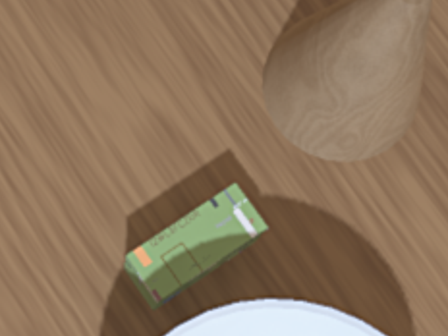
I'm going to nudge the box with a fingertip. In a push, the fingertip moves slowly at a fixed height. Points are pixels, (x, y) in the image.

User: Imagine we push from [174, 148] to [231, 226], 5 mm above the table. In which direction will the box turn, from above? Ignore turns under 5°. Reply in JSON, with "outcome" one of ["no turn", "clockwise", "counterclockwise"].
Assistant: {"outcome": "clockwise"}
